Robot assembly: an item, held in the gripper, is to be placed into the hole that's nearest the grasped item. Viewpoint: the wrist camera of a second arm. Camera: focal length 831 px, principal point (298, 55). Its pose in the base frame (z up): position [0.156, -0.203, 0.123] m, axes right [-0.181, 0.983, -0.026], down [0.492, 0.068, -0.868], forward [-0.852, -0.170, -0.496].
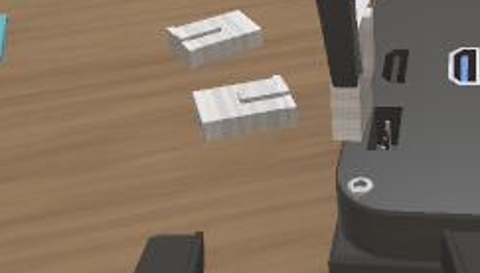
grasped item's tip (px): (353, 123)
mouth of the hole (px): (385, 127)
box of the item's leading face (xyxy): [332, 105, 372, 142]
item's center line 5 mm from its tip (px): (352, 101)
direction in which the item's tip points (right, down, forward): [0.06, 0.92, 0.40]
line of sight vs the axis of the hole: 56°
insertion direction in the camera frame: [0.10, 0.87, 0.48]
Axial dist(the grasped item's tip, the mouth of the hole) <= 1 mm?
yes
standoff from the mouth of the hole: 0.9 mm
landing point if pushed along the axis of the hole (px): (353, 127)
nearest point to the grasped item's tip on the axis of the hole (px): (385, 124)
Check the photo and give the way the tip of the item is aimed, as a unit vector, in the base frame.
[0.10, 0.05, -0.99]
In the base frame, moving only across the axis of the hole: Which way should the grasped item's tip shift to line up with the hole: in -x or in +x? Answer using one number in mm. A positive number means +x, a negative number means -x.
0.0
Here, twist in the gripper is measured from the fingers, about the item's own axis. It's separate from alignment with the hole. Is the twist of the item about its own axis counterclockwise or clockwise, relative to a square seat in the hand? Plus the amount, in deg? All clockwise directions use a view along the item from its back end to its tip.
2° clockwise
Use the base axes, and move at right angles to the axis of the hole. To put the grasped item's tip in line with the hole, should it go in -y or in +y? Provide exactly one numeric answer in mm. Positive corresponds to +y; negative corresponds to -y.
6.3
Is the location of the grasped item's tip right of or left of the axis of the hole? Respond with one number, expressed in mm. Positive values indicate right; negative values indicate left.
-6.3
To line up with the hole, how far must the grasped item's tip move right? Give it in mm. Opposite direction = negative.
6.3
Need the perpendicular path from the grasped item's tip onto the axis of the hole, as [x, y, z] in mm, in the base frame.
[0.0, 6.3, 0.5]
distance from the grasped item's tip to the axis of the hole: 6.4 mm
